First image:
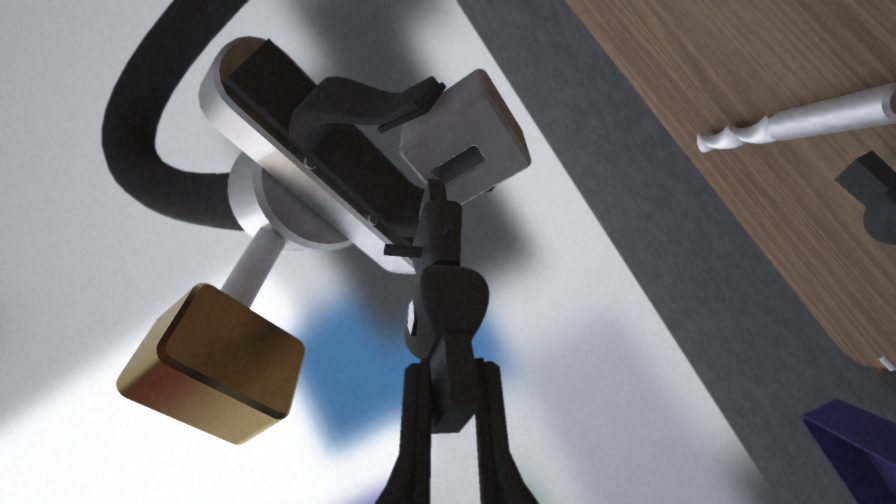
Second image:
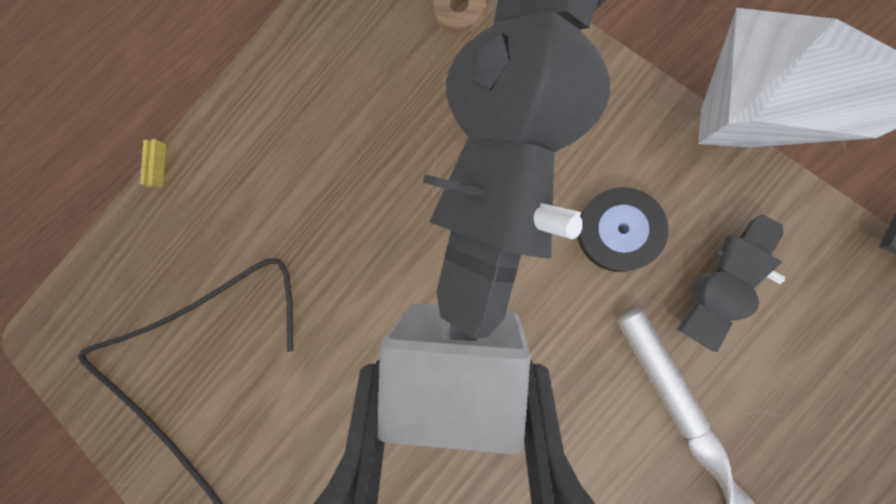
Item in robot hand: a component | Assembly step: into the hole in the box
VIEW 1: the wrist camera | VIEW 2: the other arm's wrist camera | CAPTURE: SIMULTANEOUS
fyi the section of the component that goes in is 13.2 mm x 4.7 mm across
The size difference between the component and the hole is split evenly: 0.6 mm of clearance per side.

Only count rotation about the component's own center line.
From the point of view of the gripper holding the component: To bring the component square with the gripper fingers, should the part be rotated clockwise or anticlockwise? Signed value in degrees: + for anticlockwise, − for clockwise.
15

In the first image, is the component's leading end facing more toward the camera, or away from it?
away
